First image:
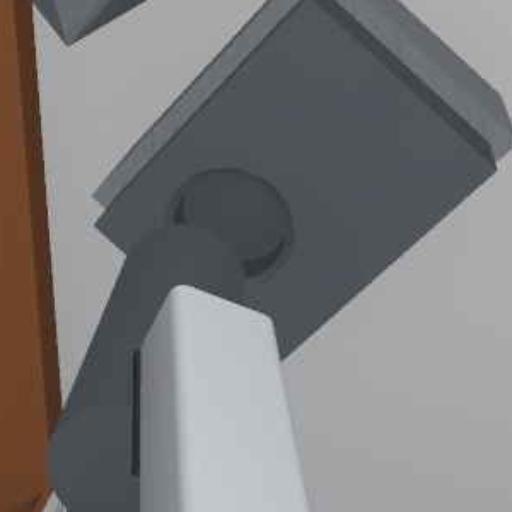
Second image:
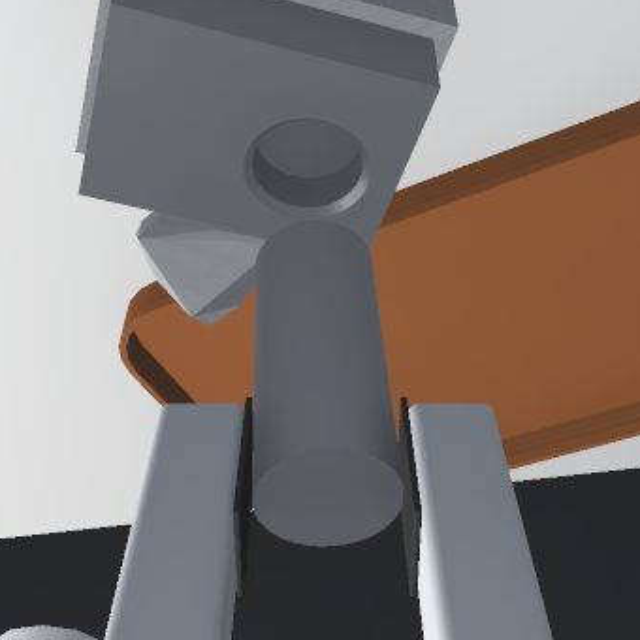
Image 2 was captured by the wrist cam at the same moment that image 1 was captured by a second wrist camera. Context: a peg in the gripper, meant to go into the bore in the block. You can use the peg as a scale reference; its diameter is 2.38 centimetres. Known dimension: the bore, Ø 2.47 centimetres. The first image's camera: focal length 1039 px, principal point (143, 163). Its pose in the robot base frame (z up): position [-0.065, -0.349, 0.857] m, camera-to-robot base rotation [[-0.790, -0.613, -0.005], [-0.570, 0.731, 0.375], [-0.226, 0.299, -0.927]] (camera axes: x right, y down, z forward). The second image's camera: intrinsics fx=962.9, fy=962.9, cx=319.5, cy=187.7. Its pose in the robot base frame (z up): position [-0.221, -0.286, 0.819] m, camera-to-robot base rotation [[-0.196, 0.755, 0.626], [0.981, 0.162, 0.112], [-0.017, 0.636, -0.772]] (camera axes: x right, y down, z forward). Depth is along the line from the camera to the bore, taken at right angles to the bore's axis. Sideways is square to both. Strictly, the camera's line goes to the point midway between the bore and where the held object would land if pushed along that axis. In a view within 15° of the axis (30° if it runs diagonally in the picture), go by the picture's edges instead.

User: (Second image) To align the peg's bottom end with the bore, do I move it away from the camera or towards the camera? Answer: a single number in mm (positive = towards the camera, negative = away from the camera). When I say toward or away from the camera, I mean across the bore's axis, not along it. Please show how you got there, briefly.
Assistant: The second image: tip at (313, 267), bore at (307, 170)
The first image: tip at (183, 279), bore at (228, 230)
Let g be the gap along the axis, d the offset away from the second image's camera, and s the offset to the right in the second image
s ≈ 2.2 mm
In the second image it looks 19.6 mm out along the axis: 0.62 g + 0.78 d - 0.01 s = 19.6
In the first image it looks -4.2 mm across the axis (right is positive): -0.99 d - 0.12 s = -4.2
Solving: g = 26.6 mm, d = 4.0 mm
Answer: +4.0
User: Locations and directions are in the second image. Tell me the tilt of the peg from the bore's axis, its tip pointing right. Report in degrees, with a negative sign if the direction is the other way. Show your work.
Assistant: Tip at (313, 267)
50 mm back along its center line: (326, 465)
If it were straight, that would be at (307, 480)
The difference has a component of 18.1 px right
At about 6.16 px/mm, that's 18.1 / 6.16 = 2.9 mm
Its rear end leans asin(2.9 / 50) = 3° that way, so its tip points left
Answer: -3
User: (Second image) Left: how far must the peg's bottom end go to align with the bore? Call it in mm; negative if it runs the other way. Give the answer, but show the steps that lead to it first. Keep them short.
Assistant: Tip at (313, 267), bore at (307, 170)
Gap along the axis ≈ 26.6 mm
Pushed straight in, it lands at (316, 184)
Its miss has a component of 9.9 px right
Scale that way ≈ 4.47 px/mm
Offset = 9.9 / 4.47 = 2.2 mm
Answer: +2.2
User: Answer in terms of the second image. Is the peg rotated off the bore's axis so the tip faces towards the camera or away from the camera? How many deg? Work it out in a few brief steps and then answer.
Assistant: Tip at (313, 267)
50 mm back along its center line: (326, 465)
If it were straight, that would be at (307, 480)
The difference has a component of 14.9 px towards the camera
At about 3.59 px/mm, that's 14.9 / 3.59 = 4.2 mm
Its rear end leans asin(4.2 / 50) = 5° that way, so its tip points away from the camera
Answer: away, 5°
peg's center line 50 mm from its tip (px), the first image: (135, 444)
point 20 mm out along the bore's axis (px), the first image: (212, 267)
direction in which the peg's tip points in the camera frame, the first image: [0.18, -0.39, 0.91]
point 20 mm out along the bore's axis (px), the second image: (304, 230)
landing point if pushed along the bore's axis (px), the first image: (207, 230)
